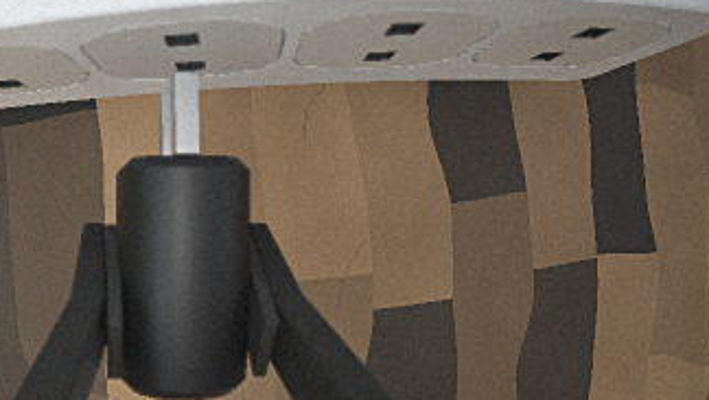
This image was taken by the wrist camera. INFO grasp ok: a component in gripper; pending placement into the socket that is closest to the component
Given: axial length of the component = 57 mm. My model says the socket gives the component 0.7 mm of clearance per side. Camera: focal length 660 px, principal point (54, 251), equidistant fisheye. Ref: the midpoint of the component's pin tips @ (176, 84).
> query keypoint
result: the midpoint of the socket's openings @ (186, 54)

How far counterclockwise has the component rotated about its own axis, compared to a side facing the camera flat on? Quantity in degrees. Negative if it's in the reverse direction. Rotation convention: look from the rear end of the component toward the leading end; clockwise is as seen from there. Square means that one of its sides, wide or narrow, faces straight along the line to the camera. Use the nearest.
-7

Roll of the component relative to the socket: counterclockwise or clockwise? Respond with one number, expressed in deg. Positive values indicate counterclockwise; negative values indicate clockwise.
-12

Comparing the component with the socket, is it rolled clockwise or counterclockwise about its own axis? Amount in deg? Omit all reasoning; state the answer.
Clockwise, 12 deg

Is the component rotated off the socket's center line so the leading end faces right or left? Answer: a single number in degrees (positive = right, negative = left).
3

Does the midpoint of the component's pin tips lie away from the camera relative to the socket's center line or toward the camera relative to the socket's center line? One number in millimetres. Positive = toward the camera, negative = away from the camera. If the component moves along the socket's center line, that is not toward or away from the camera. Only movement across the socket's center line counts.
-0.3

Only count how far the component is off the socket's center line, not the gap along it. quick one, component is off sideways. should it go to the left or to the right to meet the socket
to the right

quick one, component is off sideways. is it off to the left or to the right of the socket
to the left

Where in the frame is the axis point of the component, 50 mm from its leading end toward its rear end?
(176, 340)

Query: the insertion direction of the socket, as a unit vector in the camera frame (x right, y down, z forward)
[-0.06, -1.00, -0.05]

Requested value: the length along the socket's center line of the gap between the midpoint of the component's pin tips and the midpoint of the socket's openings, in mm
5.7 mm

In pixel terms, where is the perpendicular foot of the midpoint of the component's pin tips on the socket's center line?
(189, 82)

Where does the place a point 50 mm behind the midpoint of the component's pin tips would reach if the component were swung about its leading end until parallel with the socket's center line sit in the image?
(189, 341)

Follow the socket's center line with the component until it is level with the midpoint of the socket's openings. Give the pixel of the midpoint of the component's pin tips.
(173, 55)

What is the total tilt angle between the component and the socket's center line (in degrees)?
3 deg
